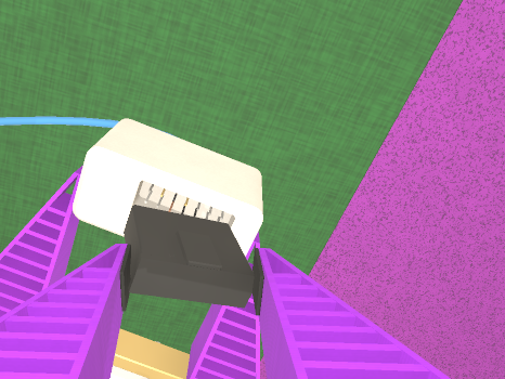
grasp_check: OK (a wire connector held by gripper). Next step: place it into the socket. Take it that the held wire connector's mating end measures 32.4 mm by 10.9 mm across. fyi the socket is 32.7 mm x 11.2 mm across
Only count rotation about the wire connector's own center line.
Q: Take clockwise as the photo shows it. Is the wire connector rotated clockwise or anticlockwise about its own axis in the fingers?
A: clockwise
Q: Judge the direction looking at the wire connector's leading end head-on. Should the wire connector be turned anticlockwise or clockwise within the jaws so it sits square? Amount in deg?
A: clockwise, 19°
